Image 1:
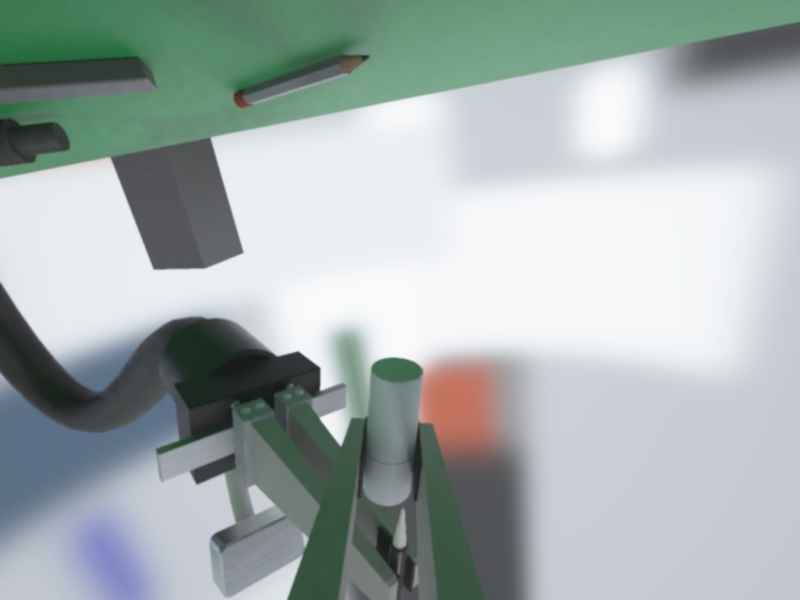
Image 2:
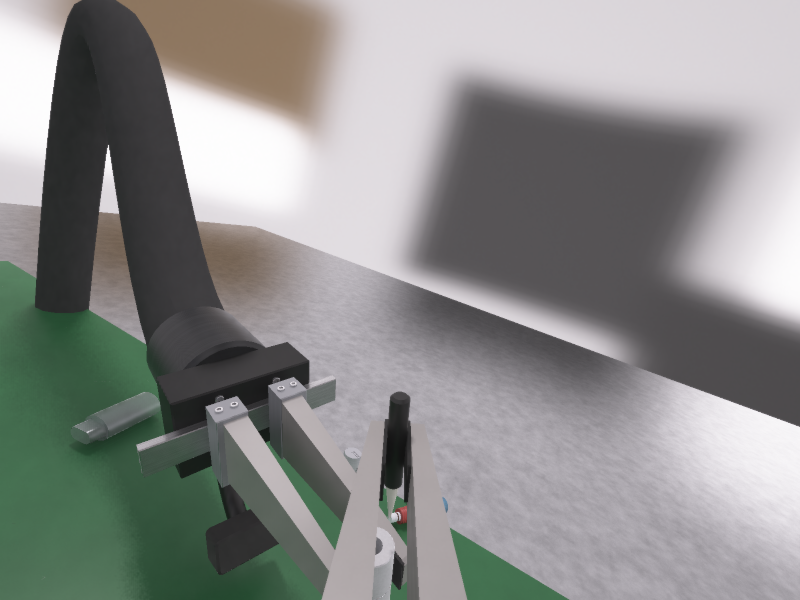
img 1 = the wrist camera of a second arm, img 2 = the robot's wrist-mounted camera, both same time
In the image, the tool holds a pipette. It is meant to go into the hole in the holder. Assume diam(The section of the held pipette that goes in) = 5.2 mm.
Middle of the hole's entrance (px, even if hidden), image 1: [386, 487]
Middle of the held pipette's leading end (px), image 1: [403, 509]
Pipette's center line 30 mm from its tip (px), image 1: [397, 566]
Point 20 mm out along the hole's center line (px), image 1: [383, 528]
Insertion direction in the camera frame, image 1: [0.08, -0.95, -0.31]
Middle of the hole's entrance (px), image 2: [372, 545]
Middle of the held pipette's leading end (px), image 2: [389, 517]
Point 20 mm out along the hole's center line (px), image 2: [375, 507]
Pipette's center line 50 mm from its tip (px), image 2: [399, 410]
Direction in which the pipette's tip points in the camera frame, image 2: [-0.08, 0.94, 0.34]
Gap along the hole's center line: 10.8 mm
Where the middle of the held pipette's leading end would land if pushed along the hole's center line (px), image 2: [387, 537]
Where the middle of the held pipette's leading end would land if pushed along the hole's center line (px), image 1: [405, 486]
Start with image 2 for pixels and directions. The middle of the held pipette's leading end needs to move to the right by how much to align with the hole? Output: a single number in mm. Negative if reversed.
-5.8
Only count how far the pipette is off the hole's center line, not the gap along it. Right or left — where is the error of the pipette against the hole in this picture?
Right
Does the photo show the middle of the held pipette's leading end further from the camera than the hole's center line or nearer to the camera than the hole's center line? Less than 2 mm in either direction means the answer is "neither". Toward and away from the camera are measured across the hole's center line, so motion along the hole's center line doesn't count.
Further
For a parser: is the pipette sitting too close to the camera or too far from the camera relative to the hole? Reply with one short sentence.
It is too far from the camera.
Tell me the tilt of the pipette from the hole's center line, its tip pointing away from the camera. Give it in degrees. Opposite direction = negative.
0
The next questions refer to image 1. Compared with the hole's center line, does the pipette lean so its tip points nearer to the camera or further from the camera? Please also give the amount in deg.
0°
